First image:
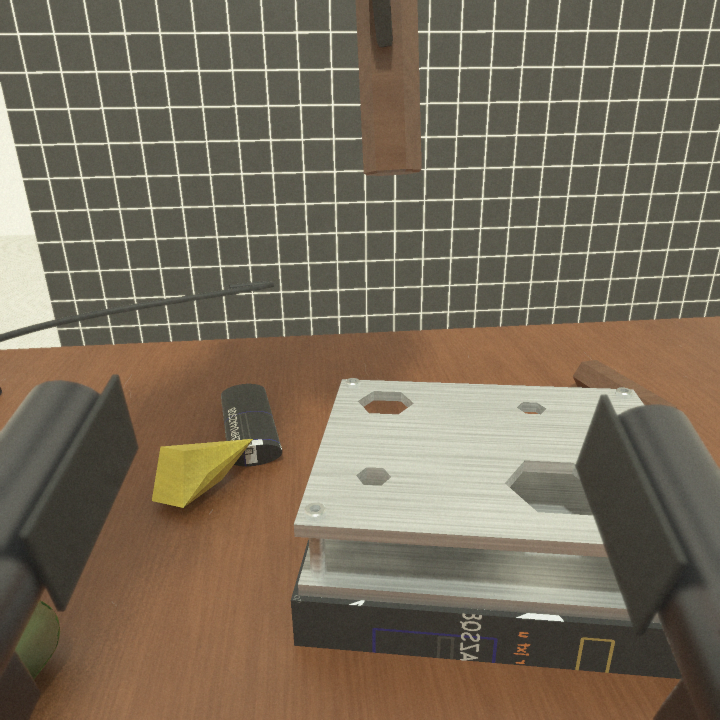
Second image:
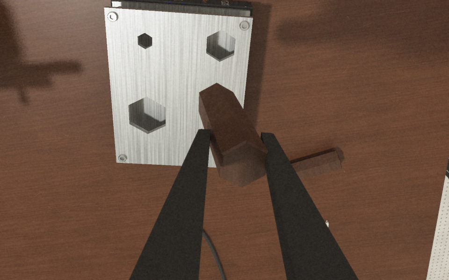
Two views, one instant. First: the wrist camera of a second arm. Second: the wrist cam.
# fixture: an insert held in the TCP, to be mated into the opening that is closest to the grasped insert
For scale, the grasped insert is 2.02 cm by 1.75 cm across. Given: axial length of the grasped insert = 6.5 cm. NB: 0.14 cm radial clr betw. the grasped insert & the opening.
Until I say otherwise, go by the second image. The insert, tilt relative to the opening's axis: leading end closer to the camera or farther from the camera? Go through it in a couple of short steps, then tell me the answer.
Leading end at [215, 101]
50 mm back along its center line: [235, 146]
If it were straight, that would be at [215, 152]
The difference has a component of 4.5 px closer to the camera
At about 2.14 px/mm, that's 4.5 / 2.14 = 2.1 mm
Its tail end leans asin(2.1 / 50) = 2° that way, so its leading end points farther from the camera
=> Farther
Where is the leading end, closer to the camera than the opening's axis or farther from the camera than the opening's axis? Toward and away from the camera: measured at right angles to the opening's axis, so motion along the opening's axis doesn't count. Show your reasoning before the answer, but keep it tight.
The second image: leading end at [215, 101], opening at [220, 46]
The first image: leading end at [392, 173], opening at [385, 402]
Let g be the gap along the axis, d the offset away from the second image's camera, and s the offset to the right in the second image
s ≈ -3.6 mm
In the second image it looks 27.3 mm out along the axis: 0.28 g + 0.96 d + 0.02 s = 27.3
In the first image it looks 79.4 mm out along the axis: 0.89 g + 0.46 s = 79.4
Solving: g = 91.1 mm, d = 1.9 mm
=> Farther
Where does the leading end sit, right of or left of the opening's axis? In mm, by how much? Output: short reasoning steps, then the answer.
Leading end at [215, 101], opening at [220, 46]
Gap along the axis ≈ 91.1 mm
Pushed straight in, it lands at [215, 49]
Its miss has a component of 5.1 px left
Scale that way ≈ 1.4 px/mm
Offset = 5.1 / 1.4 = 3.6 mm
=> Left, 3.6 mm
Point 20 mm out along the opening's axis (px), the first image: [385, 357]
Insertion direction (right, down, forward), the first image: [0.01, 0.92, 0.39]
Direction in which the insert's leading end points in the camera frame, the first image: [0.05, 0.97, 0.24]
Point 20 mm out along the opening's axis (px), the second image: [221, 54]
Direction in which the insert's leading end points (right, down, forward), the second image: [-0.18, -0.45, 0.87]
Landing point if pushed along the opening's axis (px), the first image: [390, 406]
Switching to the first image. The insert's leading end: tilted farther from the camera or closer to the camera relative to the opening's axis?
Closer
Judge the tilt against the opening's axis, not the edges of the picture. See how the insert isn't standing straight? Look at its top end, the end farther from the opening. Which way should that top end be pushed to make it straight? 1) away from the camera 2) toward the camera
2
